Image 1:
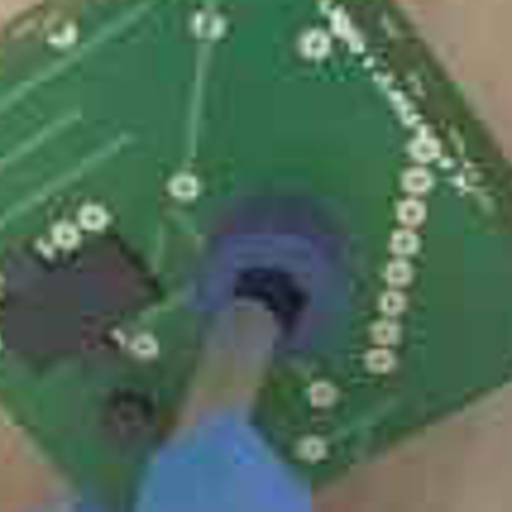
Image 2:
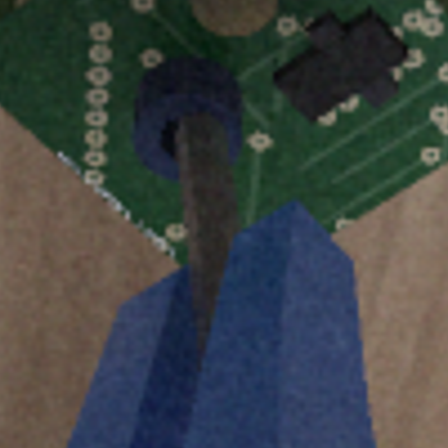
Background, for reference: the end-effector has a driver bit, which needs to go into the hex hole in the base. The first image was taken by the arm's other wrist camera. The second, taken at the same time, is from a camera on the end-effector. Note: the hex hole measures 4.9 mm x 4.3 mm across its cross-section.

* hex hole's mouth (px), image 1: (267,301)
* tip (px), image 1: (248,322)
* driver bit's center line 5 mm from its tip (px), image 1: (231,367)
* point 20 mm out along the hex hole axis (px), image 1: (231,477)
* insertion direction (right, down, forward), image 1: [0.09, -0.51, 0.85]
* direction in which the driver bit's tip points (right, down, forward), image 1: [0.18, -0.57, 0.80]
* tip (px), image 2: (199,130)
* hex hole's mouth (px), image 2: (187,141)
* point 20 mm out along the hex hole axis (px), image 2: (179,301)
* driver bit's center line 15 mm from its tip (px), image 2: (213,232)
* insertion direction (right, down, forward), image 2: [-0.05, -0.61, 0.79]
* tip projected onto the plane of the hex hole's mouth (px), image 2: (200,127)
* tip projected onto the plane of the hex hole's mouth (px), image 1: (249,319)
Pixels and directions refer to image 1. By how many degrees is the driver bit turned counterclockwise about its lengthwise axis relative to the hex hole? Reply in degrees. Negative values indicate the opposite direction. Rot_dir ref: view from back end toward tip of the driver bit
-1.0
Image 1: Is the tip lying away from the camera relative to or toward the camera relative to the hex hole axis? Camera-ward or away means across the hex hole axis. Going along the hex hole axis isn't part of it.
away
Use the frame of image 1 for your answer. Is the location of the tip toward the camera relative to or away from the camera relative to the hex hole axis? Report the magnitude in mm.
2 mm away
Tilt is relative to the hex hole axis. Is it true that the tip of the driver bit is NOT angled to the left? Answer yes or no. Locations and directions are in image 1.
yes
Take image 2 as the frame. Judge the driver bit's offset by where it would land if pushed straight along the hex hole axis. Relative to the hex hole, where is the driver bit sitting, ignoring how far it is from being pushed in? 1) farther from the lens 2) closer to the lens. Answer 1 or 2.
2
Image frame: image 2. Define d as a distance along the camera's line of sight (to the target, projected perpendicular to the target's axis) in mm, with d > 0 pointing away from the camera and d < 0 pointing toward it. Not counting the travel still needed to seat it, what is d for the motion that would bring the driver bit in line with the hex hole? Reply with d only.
1
